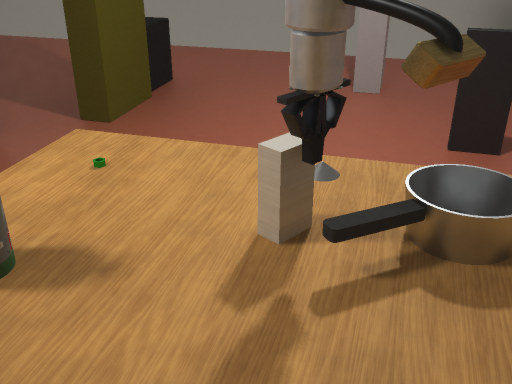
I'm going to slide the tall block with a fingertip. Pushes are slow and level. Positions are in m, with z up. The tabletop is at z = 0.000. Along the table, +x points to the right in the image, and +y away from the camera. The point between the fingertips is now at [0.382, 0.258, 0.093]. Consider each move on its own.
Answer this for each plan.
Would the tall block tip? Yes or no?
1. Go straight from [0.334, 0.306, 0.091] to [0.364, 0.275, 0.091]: Yes
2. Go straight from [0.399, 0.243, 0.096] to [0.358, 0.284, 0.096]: Yes
